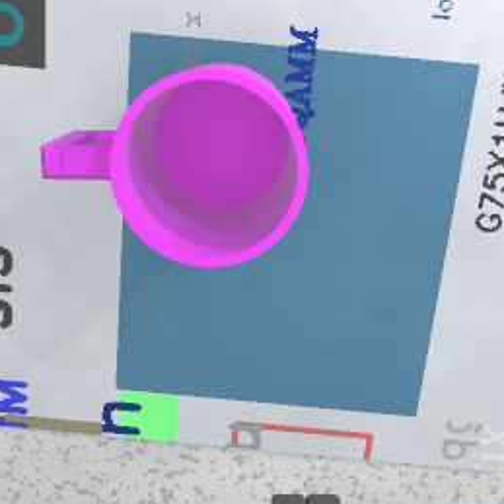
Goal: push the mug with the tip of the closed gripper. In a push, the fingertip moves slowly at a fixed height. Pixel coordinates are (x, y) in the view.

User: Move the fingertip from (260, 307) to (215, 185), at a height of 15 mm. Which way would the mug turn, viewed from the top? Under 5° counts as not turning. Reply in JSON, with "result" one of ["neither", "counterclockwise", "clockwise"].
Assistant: {"result": "neither"}
